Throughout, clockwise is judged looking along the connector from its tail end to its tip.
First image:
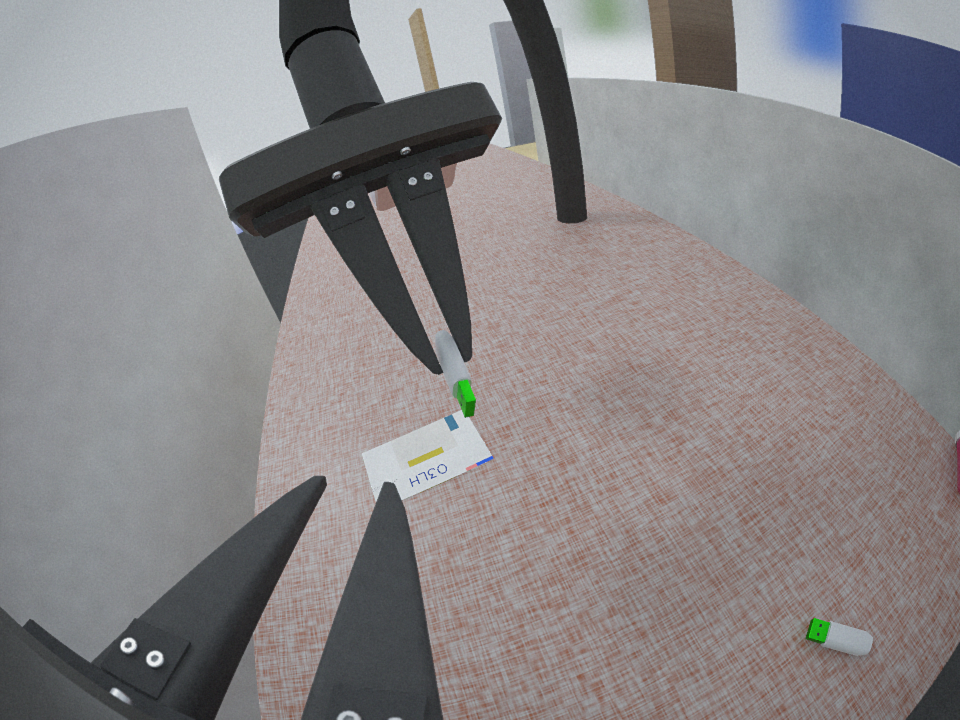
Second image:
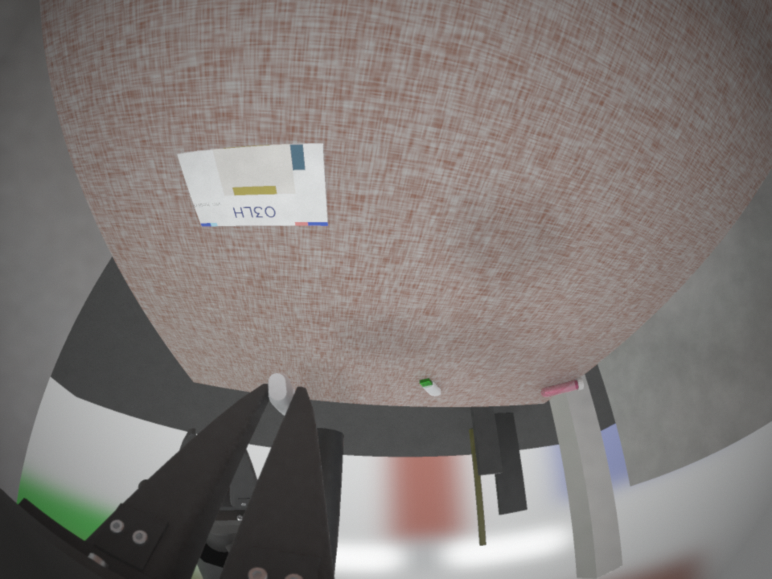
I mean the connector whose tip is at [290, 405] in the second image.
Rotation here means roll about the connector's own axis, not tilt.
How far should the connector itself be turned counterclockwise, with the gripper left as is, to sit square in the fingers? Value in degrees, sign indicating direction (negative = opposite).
-13

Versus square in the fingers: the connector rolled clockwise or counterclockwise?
counterclockwise
